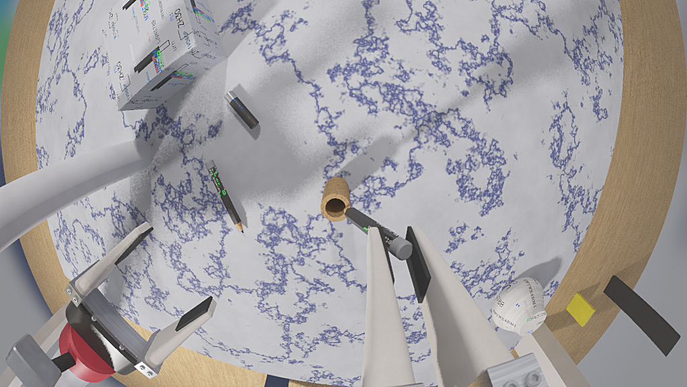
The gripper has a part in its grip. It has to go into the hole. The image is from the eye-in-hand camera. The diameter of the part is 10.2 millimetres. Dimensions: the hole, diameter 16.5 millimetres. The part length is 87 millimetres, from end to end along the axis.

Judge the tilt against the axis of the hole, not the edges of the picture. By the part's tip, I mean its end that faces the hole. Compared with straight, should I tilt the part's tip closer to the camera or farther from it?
Closer to the camera.

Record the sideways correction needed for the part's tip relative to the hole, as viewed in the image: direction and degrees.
Right, 20°

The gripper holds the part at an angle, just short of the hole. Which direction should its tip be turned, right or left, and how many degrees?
Right, 20 degrees

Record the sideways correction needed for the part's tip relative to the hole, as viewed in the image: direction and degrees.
Right, 20°

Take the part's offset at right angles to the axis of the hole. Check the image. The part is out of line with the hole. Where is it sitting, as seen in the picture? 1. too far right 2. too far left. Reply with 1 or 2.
1

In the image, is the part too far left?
No
